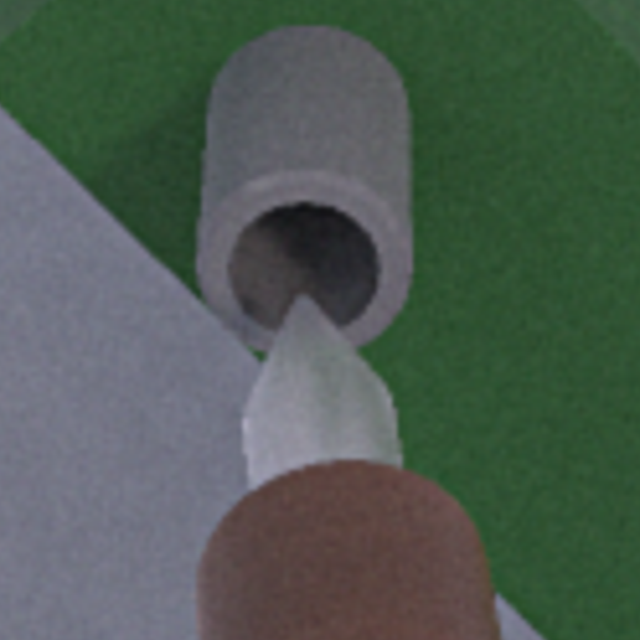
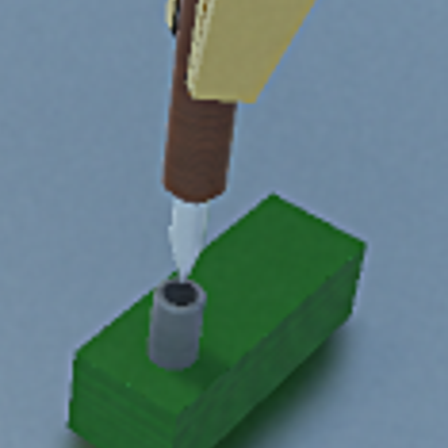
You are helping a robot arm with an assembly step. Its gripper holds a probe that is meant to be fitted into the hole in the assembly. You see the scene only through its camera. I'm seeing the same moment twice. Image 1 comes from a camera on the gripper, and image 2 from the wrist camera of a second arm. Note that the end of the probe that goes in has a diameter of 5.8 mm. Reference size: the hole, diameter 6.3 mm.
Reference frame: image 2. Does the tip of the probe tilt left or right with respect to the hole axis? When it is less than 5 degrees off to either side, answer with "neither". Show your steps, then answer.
Tip at (182, 281)
30 mm back along its center line: (200, 130)
If it were straight, that would be at (202, 139)
The difference has a component of 3.6 px left
At about 6.33 px/mm, that's 3.6 / 6.33 = 0.6 mm
Its tail end leans asin(0.6 / 30) = 1° that way, so its tip points right
Final answer: neither

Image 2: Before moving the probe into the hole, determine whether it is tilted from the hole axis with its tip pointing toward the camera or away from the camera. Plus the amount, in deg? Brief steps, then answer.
Tip at (182, 281)
30 mm back along its center line: (200, 130)
If it were straight, that would be at (202, 139)
The difference has a component of 9.1 px away from the camera
At about 3.74 px/mm, that's 9.1 / 3.74 = 2.4 mm
Its tail end leans asin(2.4 / 30) = 5° that way, so its tip points toward the camera
Final answer: 5 degrees toward

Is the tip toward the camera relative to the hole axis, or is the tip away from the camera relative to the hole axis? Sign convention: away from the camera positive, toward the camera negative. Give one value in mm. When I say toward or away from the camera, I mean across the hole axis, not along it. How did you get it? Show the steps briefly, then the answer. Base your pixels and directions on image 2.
Image 2: tip at (182, 281), hole at (180, 293)
Image 1: tip at (303, 305), hole at (304, 270)
Let g be the gap along the axis, d the offset away from image 2's camera, and s the offset to the right in image 2
s ≈ 0.1 mm
In image 2 it looks 2.0 mm out along the axis: 0.75 g + 0.67 d = 2.0
In image 1 it looks 0.0 mm across the axis (right is positive): 0.96 d - 0.26 s = 0.0
Solving: g = 2.6 mm, d = 0.0 mm
Final answer: 0.0

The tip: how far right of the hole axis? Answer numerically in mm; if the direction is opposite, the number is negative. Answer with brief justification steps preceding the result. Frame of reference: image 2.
Tip at (182, 281), hole at (180, 293)
Gap along the axis ≈ 2.7 mm
Pushed straight in, it lands at (180, 293)
Its miss has a component of 0.6 px right
Scale that way ≈ 5.91 px/mm
Offset = 0.6 / 5.91 = 0.1 mm
Final answer: 0.1

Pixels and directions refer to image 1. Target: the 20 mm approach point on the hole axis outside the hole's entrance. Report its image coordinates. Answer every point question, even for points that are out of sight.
(297, 540)

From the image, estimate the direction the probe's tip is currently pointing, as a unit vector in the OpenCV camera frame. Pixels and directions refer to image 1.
[-0.10, -0.33, 0.94]

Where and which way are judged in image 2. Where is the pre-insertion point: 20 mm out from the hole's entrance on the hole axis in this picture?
(193, 201)

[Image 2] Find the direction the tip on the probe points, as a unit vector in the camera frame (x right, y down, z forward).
[-0.10, 0.84, 0.53]

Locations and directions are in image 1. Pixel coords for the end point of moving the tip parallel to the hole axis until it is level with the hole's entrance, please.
(304, 272)
